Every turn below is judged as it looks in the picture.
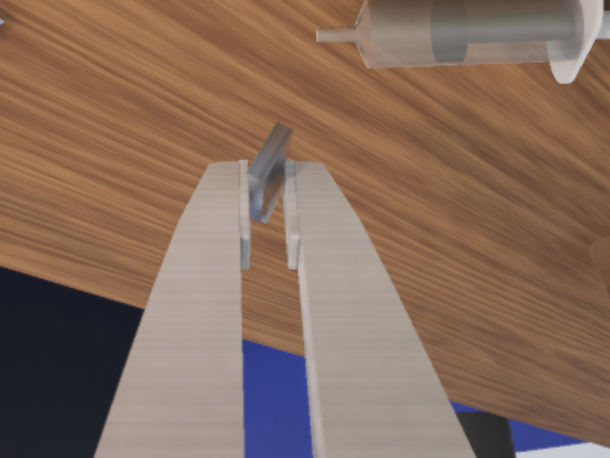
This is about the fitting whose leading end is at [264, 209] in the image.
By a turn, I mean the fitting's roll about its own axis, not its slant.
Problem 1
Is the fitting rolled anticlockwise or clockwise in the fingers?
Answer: clockwise
